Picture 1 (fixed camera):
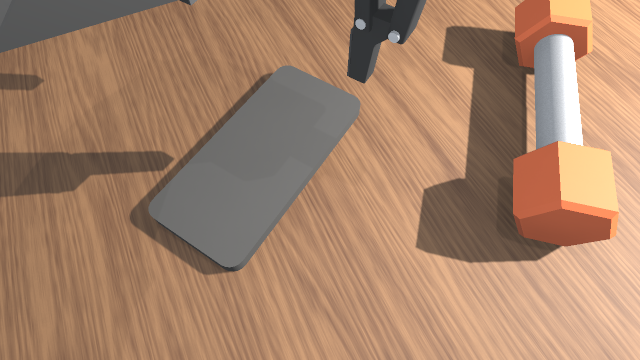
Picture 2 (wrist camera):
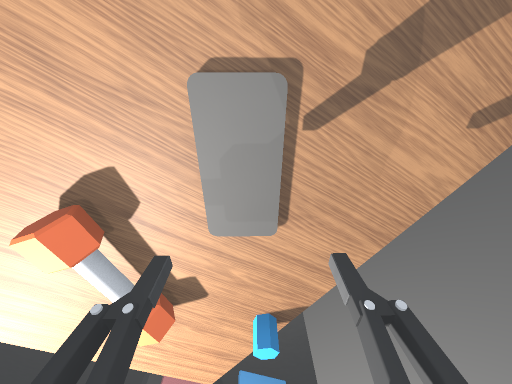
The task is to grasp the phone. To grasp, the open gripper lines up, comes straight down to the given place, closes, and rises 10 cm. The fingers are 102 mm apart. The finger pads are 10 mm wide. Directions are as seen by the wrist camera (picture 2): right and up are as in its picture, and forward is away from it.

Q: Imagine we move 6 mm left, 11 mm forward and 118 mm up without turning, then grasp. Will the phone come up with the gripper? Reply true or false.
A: true

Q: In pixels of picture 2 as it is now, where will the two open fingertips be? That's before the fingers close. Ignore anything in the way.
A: [169, 87] and [314, 85]

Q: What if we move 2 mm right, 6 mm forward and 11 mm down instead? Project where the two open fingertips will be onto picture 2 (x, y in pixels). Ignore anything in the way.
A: [178, 274] and [328, 272]
